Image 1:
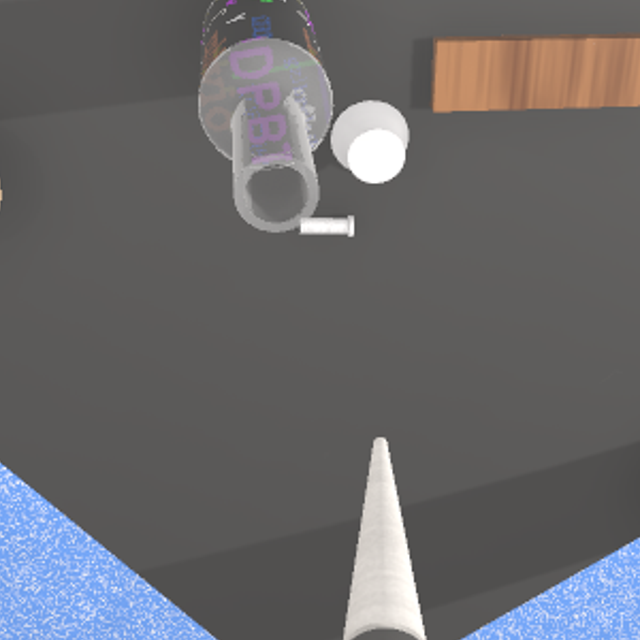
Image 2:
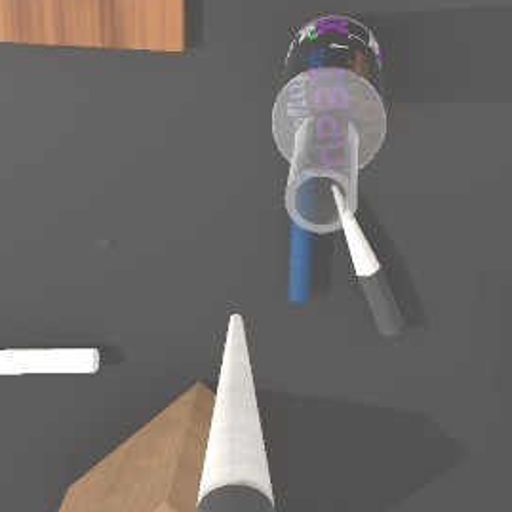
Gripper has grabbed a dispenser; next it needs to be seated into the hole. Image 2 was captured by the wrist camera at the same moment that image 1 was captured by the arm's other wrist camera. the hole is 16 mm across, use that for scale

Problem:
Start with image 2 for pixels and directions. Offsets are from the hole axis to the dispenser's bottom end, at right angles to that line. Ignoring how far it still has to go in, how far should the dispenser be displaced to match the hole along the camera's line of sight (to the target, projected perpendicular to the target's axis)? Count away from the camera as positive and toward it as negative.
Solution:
+11 mm
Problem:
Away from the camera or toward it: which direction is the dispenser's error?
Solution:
Toward the camera.
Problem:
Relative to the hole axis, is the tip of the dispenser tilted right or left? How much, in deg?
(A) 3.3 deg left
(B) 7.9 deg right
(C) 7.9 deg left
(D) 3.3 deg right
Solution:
C
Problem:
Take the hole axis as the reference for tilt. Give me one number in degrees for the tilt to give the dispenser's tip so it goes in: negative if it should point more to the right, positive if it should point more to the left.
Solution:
-7.9°
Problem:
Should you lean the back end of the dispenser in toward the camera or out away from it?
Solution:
toward
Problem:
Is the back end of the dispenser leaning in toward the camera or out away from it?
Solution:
away
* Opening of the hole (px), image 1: [276, 194]
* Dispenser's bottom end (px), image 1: [380, 442]
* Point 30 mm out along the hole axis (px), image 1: [283, 251]
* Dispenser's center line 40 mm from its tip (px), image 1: [383, 612]
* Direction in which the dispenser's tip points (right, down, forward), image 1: [0.00, -0.42, 0.91]
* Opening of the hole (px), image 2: [320, 200]
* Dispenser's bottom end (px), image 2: [236, 318]
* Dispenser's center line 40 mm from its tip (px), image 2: [235, 470]
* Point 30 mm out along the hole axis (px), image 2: [316, 250]
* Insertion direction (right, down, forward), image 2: [0.13, -0.37, 0.92]
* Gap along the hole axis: 83 mm
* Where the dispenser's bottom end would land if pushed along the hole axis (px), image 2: [273, 159]
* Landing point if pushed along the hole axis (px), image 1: [334, 234]
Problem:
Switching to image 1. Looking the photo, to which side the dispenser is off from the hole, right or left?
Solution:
Right
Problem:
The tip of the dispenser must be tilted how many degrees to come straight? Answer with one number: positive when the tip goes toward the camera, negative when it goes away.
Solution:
+3.9°
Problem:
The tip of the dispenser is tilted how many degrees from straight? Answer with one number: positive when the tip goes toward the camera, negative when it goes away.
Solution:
-3.9°
